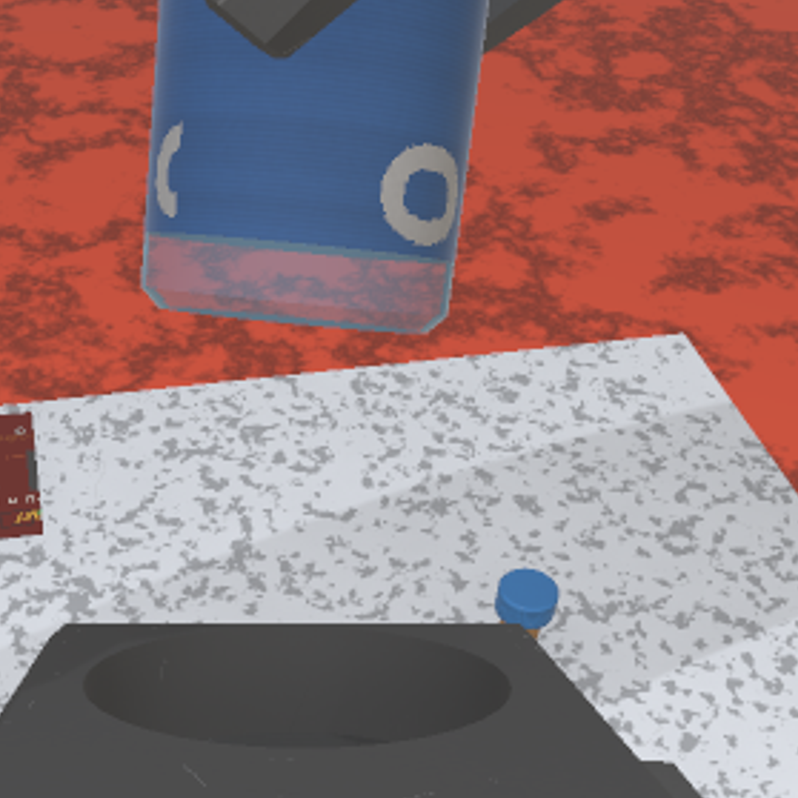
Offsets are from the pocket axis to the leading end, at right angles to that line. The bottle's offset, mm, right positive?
-1 mm

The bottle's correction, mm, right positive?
1 mm

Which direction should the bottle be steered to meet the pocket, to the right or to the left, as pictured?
It should be steered to the right.

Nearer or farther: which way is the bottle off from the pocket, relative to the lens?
Farther

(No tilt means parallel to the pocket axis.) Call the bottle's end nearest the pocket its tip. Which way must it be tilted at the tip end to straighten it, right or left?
right
